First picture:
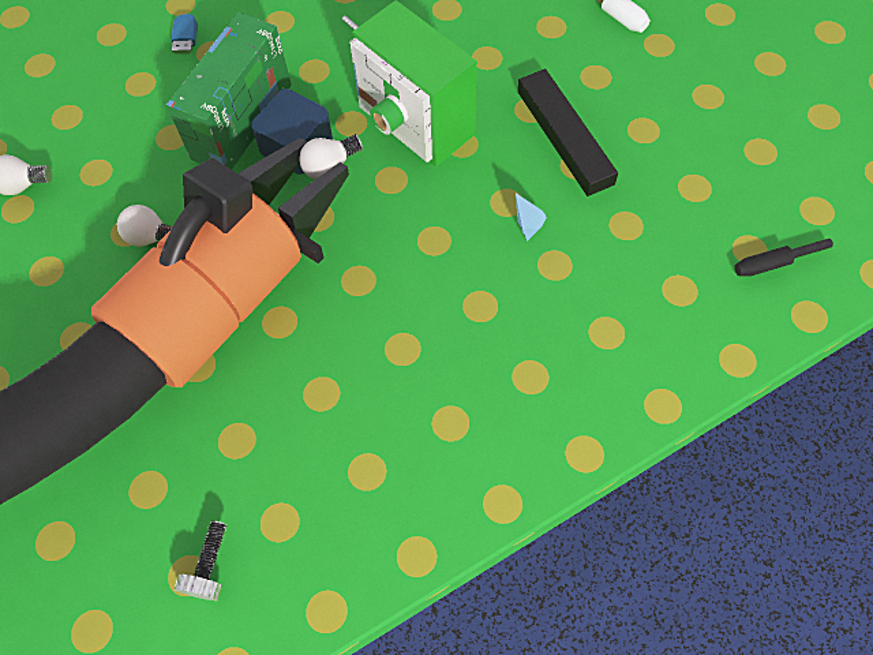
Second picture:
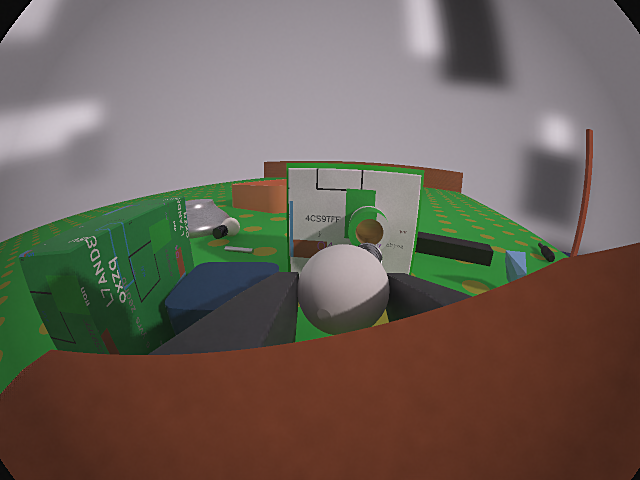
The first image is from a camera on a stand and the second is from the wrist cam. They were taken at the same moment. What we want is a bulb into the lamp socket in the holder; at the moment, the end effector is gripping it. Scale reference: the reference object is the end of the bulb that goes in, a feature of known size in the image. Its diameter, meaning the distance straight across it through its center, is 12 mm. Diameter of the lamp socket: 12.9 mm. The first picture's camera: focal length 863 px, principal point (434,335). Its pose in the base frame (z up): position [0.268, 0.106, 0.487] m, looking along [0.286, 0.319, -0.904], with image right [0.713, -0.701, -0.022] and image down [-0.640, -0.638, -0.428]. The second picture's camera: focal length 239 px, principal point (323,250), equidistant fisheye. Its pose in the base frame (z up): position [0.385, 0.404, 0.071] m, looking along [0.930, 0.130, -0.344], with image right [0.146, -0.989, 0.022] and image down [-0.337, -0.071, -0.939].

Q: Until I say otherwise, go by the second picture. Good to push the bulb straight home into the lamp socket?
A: No. Swing the bulb's back end 17 degrees right, pivoting on its leading end. Move the bulb 2 mm right and 4 mm to the near side. Then slide it straight in.
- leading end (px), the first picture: (359,142)
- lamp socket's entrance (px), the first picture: (380,121)
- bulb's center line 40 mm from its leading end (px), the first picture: (303,167)
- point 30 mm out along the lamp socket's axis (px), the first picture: (345,148)
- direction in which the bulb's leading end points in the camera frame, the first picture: [0.89, -0.44, 0.15]
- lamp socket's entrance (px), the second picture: (369,232)
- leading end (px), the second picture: (368,256)
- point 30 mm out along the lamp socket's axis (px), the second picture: (372,256)
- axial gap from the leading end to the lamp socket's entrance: 18 mm
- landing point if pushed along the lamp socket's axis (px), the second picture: (367,242)
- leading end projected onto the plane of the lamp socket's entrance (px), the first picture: (380,125)
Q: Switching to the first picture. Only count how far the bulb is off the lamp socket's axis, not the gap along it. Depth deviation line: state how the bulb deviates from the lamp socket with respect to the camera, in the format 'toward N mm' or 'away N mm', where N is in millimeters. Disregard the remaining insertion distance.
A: away 4 mm
